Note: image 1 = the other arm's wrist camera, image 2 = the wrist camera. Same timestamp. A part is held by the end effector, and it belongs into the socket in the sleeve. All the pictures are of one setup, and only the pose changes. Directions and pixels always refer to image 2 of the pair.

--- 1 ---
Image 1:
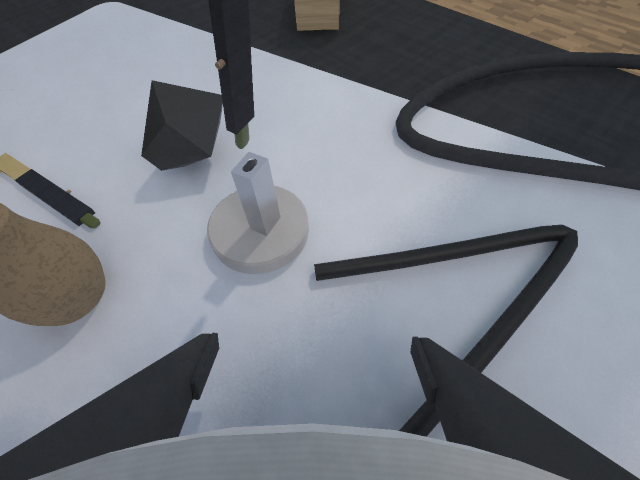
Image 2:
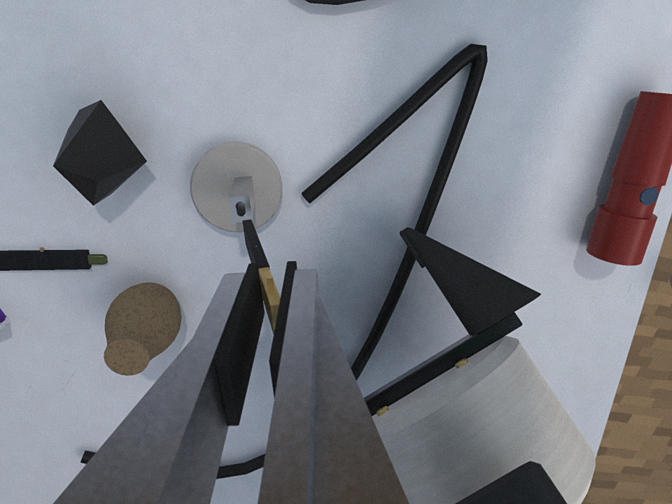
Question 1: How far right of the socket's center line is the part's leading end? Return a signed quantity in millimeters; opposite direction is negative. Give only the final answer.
2.8

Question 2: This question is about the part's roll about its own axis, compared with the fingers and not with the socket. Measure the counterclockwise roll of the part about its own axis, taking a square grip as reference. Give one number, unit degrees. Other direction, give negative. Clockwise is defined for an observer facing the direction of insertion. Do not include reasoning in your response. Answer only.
1

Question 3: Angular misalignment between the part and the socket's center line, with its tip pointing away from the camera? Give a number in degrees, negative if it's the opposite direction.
5
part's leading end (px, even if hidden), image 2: (246, 225)
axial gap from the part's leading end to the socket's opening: 10.8 mm

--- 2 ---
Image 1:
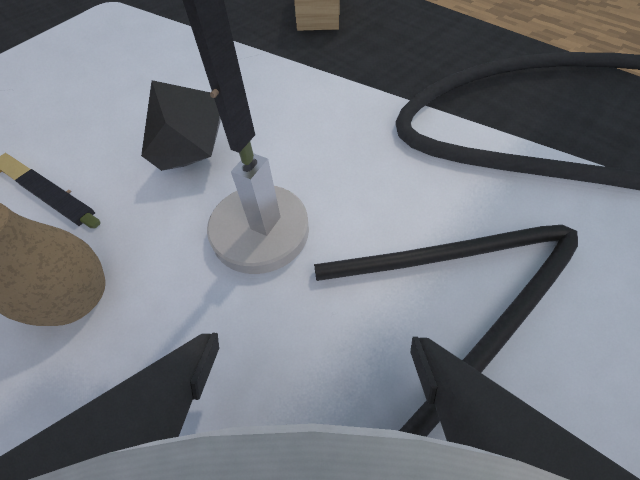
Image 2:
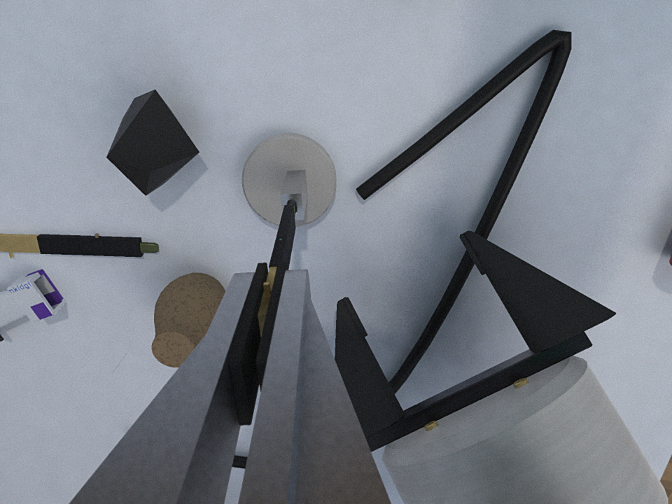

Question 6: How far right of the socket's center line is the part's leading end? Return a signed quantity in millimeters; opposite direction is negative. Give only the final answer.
0.0

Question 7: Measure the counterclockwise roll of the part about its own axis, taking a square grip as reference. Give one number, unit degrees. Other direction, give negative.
0

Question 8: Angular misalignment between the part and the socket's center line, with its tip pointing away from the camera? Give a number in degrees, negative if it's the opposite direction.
0
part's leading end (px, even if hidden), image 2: (291, 208)
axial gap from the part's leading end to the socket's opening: 1.5 mm
